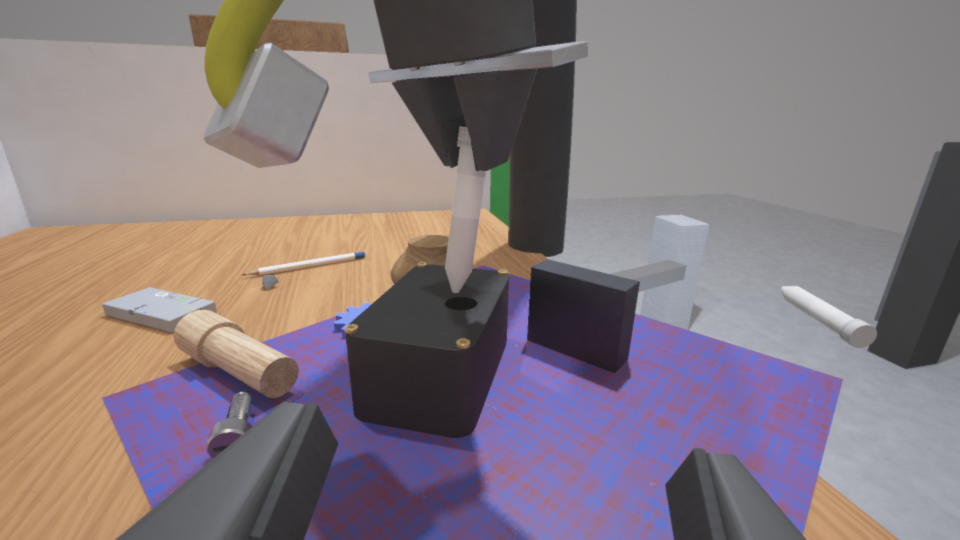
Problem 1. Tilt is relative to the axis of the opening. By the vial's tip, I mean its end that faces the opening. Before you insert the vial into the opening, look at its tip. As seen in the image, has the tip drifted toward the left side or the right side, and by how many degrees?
The left side, 8 degrees
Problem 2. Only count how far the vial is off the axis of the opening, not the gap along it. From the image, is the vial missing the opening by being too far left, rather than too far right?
Yes
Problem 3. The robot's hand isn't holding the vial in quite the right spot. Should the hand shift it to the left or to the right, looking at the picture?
It should shift it to the right.
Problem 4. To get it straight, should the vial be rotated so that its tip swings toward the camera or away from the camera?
Away from the camera
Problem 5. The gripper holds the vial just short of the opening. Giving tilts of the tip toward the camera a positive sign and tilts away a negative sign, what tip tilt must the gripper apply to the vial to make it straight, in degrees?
-4°
